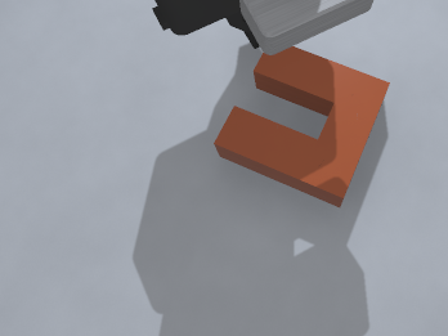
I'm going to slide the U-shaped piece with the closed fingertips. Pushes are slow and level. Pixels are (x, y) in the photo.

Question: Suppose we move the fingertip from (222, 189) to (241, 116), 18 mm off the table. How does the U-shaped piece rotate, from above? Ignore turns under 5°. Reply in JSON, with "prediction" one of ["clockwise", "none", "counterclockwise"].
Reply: {"prediction": "clockwise"}
